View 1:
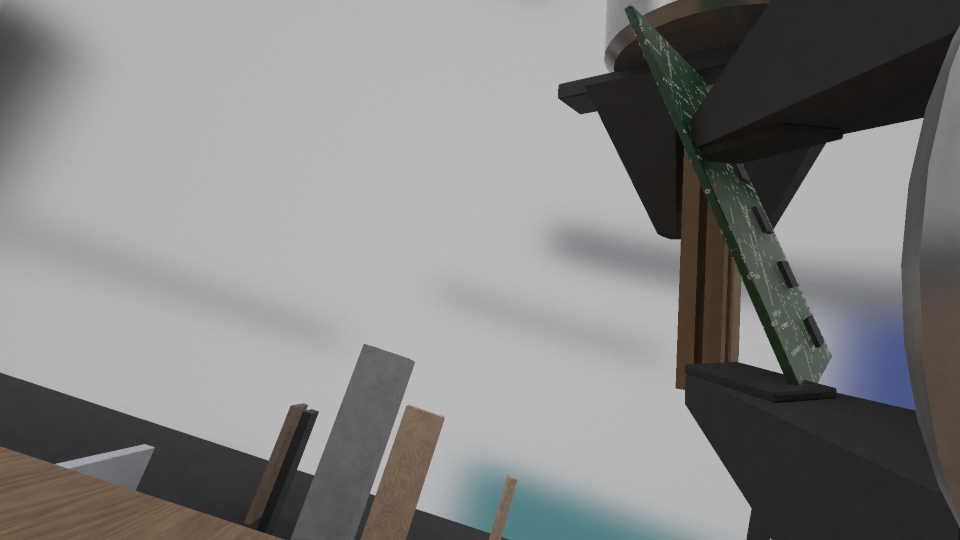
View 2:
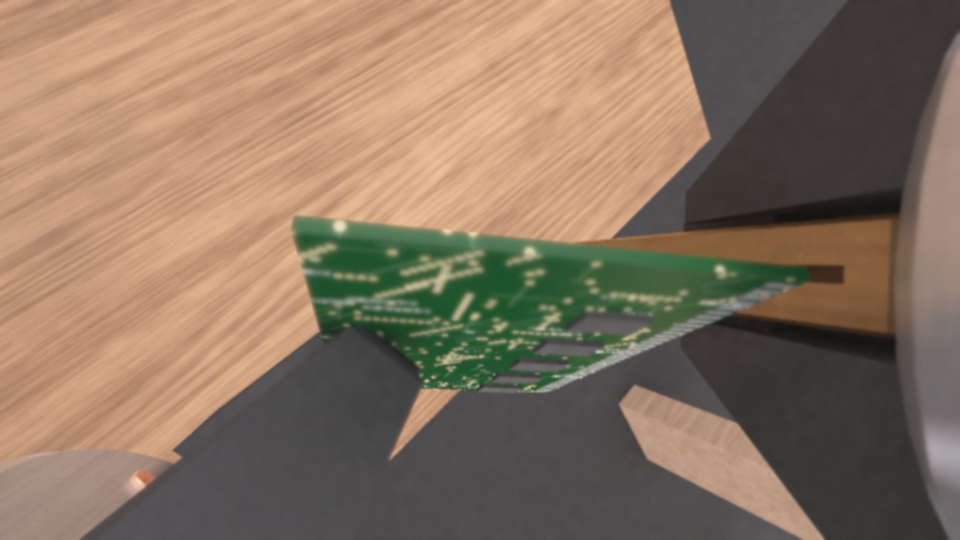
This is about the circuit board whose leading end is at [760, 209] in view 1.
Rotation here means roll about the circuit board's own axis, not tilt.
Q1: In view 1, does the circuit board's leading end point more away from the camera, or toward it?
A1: away
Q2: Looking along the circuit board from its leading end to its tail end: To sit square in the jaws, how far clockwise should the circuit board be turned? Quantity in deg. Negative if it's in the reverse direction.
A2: -22.6
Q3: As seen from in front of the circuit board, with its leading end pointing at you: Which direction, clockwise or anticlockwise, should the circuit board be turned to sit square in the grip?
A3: anticlockwise
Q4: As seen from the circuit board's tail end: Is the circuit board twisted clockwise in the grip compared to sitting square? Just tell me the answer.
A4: no
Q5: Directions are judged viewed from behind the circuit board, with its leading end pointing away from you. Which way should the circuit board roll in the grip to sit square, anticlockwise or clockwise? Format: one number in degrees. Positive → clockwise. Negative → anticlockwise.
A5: 22.6
